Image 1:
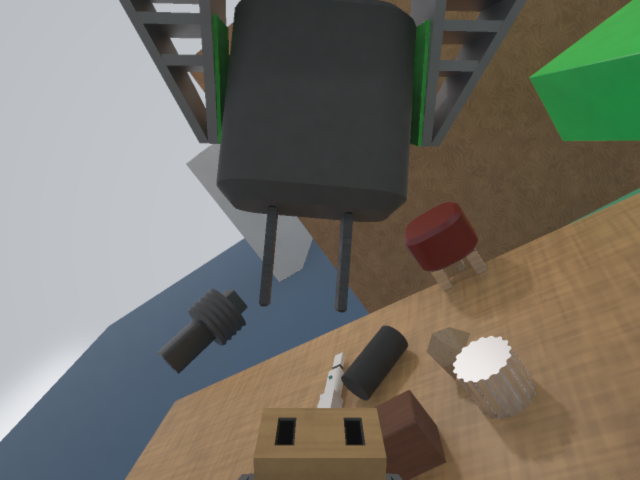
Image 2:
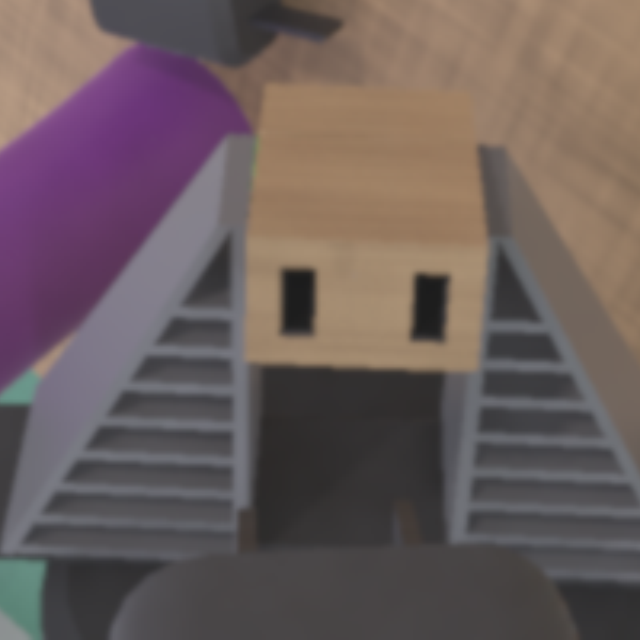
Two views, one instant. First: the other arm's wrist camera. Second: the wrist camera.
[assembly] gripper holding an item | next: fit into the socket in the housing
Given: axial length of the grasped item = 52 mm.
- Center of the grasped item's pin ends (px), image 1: (302, 308)
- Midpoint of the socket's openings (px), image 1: (319, 430)
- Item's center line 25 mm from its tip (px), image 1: (314, 164)
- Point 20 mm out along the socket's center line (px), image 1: (319, 331)
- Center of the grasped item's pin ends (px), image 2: (325, 540)
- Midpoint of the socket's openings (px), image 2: (364, 305)
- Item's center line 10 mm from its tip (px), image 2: (333, 605)
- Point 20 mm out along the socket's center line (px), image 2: (362, 461)
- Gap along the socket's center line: 0.025 m
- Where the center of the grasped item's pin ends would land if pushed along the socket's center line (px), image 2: (332, 330)
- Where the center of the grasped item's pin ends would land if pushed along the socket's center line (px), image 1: (303, 441)

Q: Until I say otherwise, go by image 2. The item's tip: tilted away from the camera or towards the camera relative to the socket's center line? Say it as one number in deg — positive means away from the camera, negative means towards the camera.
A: 20

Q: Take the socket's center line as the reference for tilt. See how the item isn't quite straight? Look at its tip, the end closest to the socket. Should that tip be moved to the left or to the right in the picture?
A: Right

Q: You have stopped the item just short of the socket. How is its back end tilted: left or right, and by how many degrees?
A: Right, 5°

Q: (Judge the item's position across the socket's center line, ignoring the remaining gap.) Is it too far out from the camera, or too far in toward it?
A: Too far out from the camera, 3 mm.

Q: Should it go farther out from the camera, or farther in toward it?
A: Farther in toward the camera, 3 mm.
